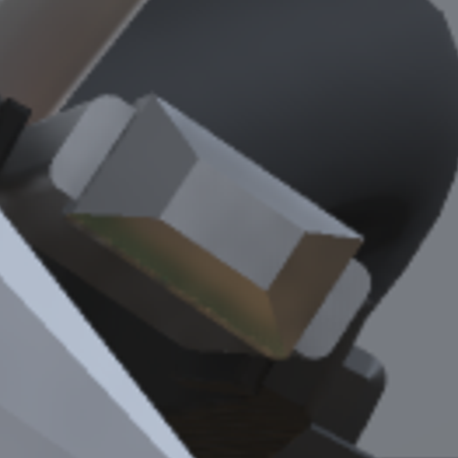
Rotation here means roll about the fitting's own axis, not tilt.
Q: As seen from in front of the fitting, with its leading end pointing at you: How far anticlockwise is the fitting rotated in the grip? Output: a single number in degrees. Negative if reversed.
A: -5
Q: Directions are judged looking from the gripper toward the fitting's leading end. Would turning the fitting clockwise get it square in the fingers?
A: yes
